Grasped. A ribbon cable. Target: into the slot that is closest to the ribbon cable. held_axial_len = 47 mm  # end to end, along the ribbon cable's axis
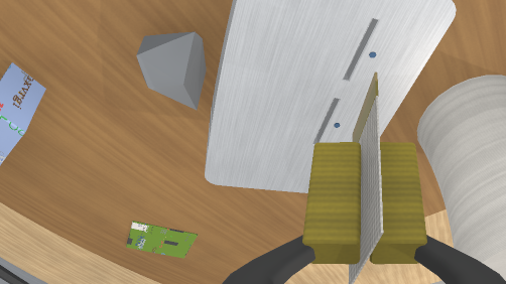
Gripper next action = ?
Swing the ribbon cable's back end 9° right and 9° farther from the camera, pivoting on its leading end. Turn it 6° clockwise, as seen from its back end. Shift the ribbon cable 2.7 mm right and 4.4 mm closer to the camera. Then push it straight in.

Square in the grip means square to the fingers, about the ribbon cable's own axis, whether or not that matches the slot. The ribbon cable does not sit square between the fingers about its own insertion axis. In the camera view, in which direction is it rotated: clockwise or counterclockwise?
Clockwise

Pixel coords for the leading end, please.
x=364, y=104

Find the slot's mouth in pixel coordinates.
x=359, y=51

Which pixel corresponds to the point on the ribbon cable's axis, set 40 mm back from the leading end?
x=363, y=232

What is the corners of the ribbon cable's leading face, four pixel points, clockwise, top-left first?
x=374, y=72, x=377, y=73, x=354, y=133, x=352, y=132

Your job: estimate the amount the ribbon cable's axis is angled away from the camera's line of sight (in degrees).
37°

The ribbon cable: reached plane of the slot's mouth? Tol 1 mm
No

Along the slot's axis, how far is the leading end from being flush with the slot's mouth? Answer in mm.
16.6 mm

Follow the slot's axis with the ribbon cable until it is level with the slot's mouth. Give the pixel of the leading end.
x=353, y=65

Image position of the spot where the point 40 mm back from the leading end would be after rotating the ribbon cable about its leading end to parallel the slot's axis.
x=399, y=243

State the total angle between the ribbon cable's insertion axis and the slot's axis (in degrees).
13°
